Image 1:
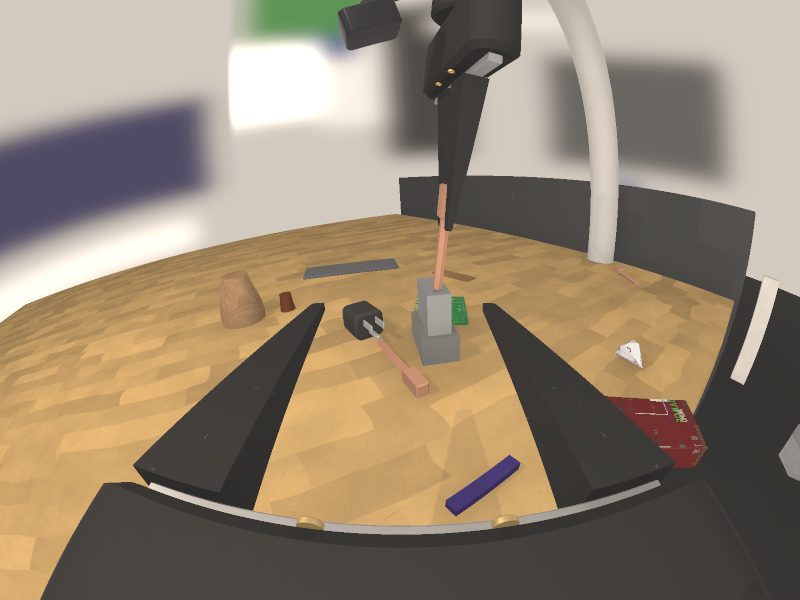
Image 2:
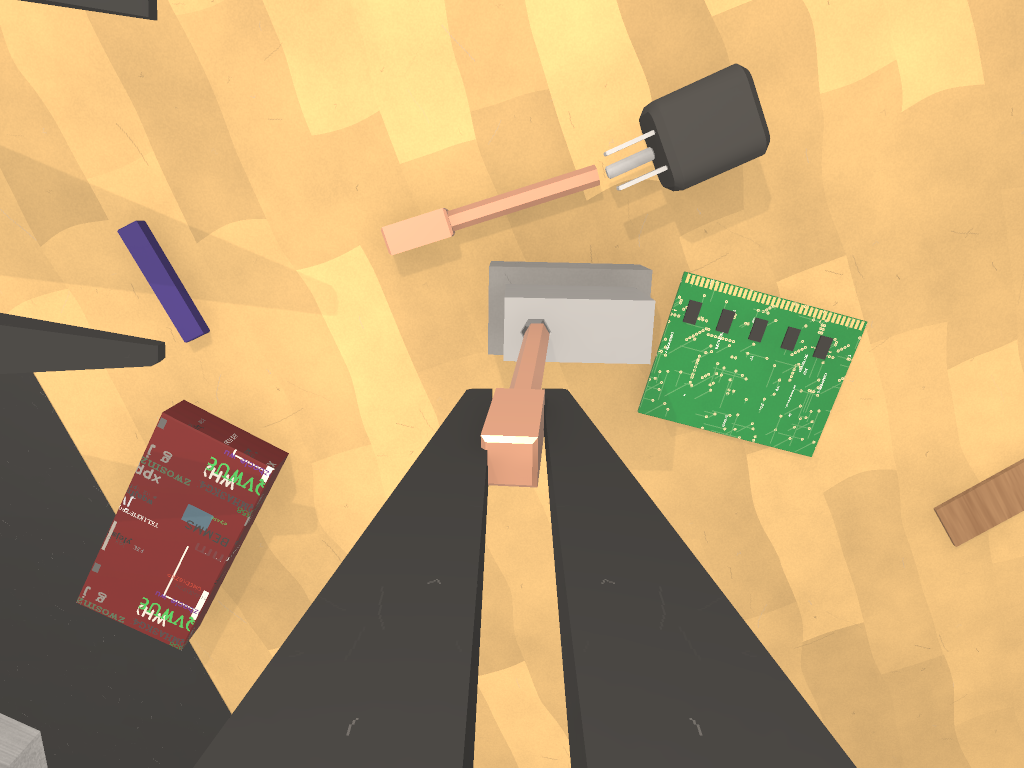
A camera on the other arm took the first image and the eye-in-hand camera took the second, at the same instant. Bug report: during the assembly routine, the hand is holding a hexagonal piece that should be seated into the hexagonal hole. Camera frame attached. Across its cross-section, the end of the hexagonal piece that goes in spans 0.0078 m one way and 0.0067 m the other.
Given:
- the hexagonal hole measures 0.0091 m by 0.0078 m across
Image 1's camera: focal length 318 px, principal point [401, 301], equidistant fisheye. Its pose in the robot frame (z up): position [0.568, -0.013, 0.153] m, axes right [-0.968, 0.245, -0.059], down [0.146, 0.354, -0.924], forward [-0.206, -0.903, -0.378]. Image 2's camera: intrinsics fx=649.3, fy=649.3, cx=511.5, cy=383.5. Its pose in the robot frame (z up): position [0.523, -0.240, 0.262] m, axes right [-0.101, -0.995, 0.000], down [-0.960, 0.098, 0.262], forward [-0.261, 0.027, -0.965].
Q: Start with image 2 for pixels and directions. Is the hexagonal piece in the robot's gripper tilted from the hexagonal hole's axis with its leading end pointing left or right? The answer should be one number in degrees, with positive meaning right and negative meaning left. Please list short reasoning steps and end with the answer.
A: Leading end at [537, 333]
50 mm back along its center line: [523, 395]
If it were straight, that would be at [544, 373]
The difference has a component of 21.0 px left
At about 4.21 px/mm, that's 21.0 / 4.21 = 5.0 mm
Its rear end leans asin(5.0 / 50) = 6° that way, so its leading end points right
Answer: 6

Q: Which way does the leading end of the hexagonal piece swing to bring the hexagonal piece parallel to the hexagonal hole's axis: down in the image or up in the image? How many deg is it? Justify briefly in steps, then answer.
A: Leading end at [537, 333]
50 mm back along its center line: [523, 395]
If it were straight, that would be at [544, 373]
The difference has a component of 22.6 px down in the image
At about 4.06 px/mm, that's 22.6 / 4.06 = 5.6 mm
Its rear end leans asin(5.6 / 50) = 6° that way, so its leading end points up in the image
Answer: 6 degrees down
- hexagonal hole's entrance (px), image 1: [437, 290]
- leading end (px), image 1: [437, 287]
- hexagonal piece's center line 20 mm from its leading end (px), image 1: [439, 264]
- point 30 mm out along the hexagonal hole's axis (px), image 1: [436, 255]
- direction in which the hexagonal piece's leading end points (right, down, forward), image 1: [-0.07, 0.89, 0.45]
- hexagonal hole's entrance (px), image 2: [535, 332]
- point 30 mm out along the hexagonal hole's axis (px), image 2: [539, 353]
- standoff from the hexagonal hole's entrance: 2.4 mm
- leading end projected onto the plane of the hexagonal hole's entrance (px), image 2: [536, 332]
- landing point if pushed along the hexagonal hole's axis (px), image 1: [437, 290]
